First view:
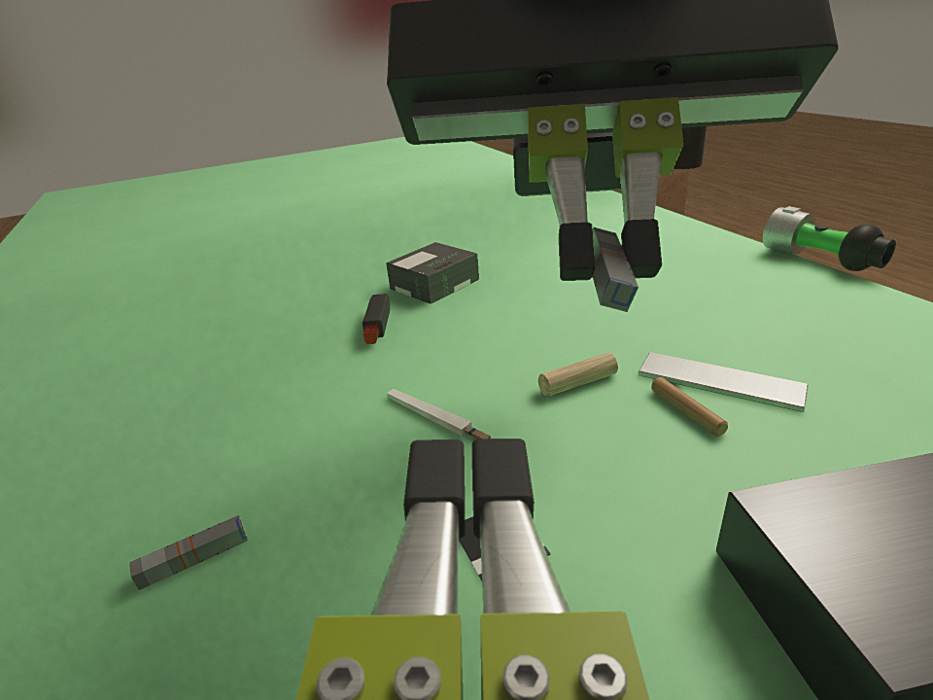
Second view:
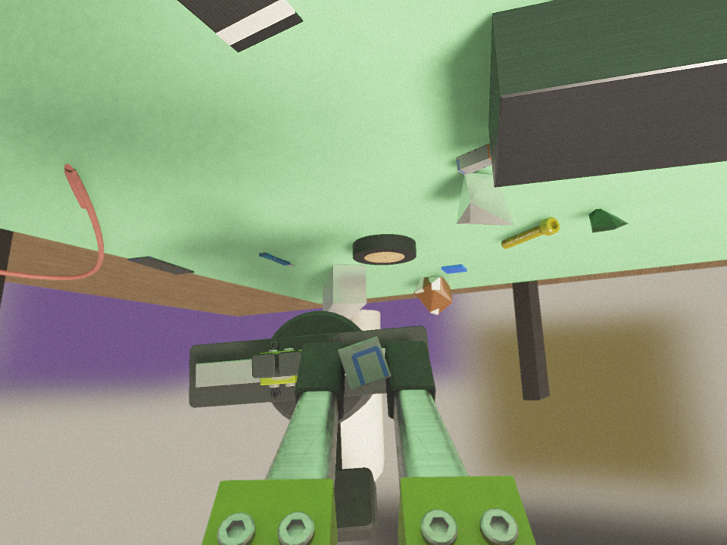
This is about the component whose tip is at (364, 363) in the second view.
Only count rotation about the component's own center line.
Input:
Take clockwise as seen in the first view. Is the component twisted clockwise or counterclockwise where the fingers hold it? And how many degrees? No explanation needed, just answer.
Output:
clockwise, 18.3°

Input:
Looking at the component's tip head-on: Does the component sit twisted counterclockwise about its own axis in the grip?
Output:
no

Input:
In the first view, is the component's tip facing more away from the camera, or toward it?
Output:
toward

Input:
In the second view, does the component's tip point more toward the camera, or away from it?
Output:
away

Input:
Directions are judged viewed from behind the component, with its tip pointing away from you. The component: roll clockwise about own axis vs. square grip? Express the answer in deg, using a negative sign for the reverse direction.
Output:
-18.3
